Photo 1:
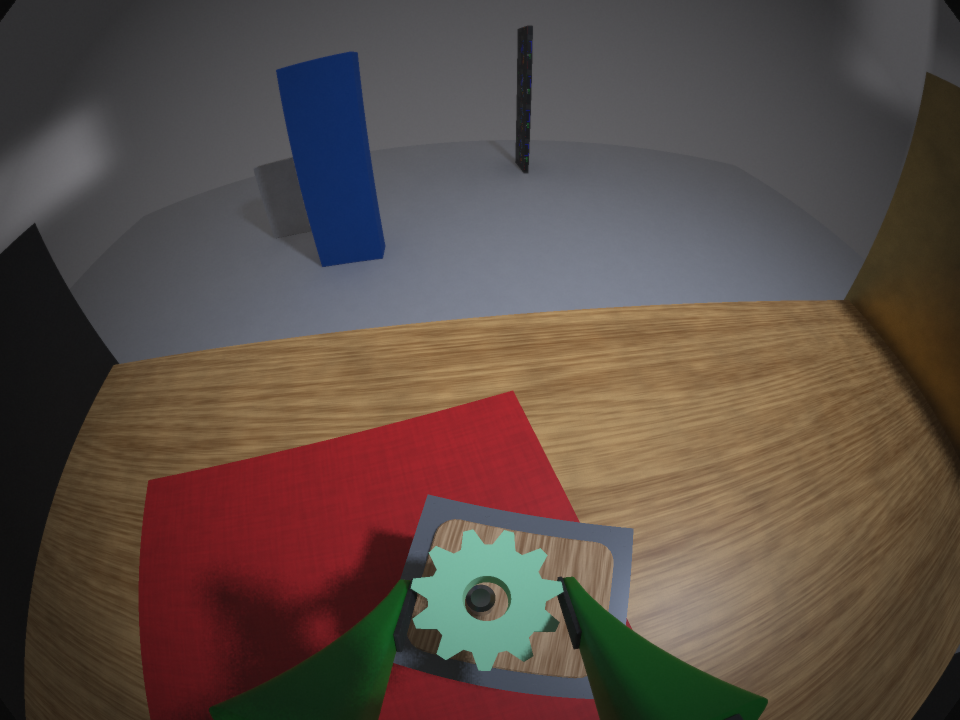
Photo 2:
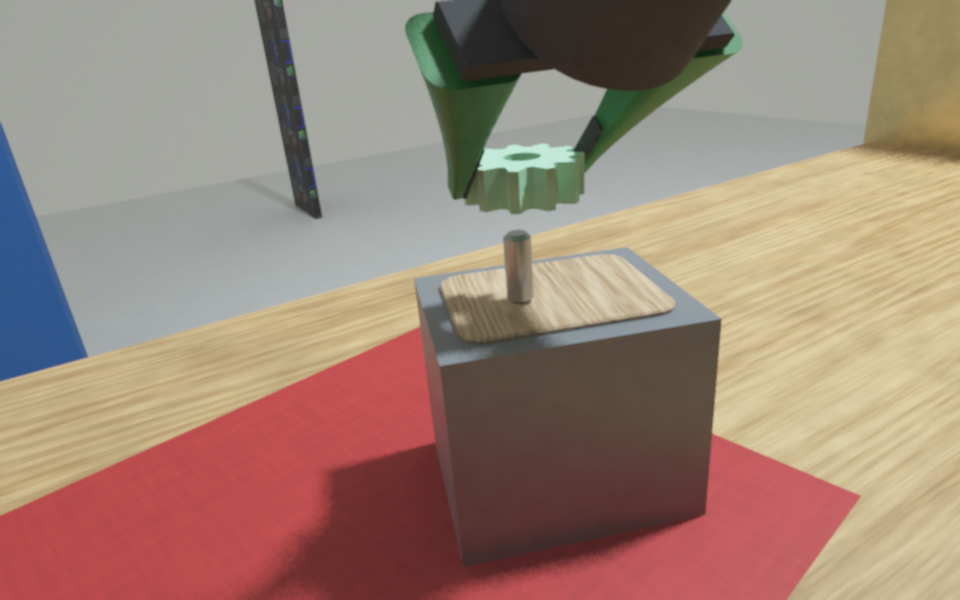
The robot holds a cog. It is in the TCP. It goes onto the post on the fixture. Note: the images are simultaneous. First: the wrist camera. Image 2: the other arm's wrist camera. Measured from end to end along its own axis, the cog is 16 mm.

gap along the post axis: 15.6 mm

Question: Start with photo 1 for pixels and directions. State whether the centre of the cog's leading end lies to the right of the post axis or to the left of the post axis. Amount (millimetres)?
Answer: 2.3 mm right

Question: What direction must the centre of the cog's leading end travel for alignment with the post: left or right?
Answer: left

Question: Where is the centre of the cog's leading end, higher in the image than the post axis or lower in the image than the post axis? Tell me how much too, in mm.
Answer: 3.4 mm lower

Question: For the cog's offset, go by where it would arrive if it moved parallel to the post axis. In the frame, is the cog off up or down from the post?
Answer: down
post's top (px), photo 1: (480, 597)
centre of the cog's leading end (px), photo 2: (523, 196)
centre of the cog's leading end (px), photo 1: (486, 602)
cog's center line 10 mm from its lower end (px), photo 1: (486, 599)
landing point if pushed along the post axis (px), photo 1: (486, 605)
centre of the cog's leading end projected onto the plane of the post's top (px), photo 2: (525, 233)
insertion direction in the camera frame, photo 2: [0.08, 0.91, 0.40]
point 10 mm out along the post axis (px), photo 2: (515, 209)
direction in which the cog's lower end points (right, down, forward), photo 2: [0.07, 0.91, 0.41]
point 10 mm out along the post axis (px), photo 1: (480, 595)

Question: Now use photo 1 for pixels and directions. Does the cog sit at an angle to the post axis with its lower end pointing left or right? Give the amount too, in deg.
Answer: 0 deg
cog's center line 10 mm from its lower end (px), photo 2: (522, 171)
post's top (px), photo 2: (516, 232)

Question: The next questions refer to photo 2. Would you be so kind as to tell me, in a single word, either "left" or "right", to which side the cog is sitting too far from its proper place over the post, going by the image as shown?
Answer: right

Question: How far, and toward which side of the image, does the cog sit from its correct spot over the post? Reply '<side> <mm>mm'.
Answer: right 3.6mm
